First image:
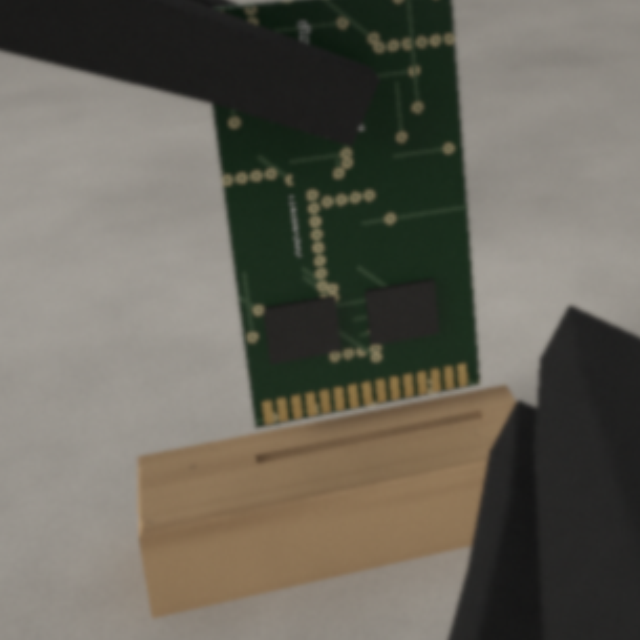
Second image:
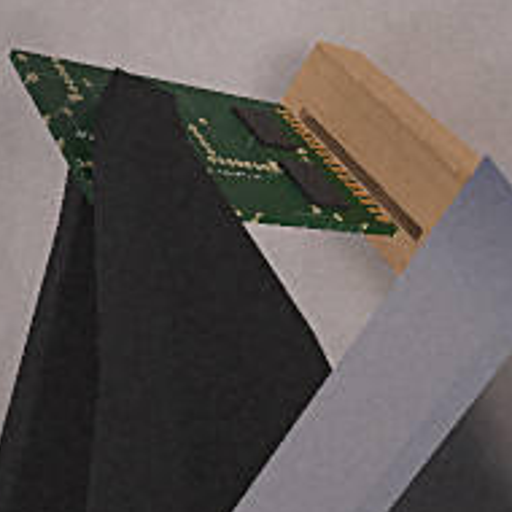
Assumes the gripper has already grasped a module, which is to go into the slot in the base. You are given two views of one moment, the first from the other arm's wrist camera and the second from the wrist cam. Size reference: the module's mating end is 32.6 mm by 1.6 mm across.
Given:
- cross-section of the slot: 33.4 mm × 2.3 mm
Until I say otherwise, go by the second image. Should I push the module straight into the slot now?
Yes. It's lined up and straight, so guide it straight in.
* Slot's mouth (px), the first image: (372, 435)
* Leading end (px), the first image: (369, 404)
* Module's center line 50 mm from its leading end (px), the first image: (335, 68)
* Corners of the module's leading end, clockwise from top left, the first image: (254, 423), (478, 380), (480, 385), (255, 429)
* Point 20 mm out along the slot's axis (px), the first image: (359, 310)
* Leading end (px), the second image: (335, 165)
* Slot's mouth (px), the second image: (354, 168)
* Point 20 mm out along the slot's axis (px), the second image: (276, 155)
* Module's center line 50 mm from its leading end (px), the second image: (104, 128)
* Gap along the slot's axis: 0.51 cm
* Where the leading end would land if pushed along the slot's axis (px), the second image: (354, 168)
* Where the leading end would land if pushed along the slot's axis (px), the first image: (373, 435)
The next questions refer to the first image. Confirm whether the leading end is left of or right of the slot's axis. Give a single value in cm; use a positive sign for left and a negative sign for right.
-0.01
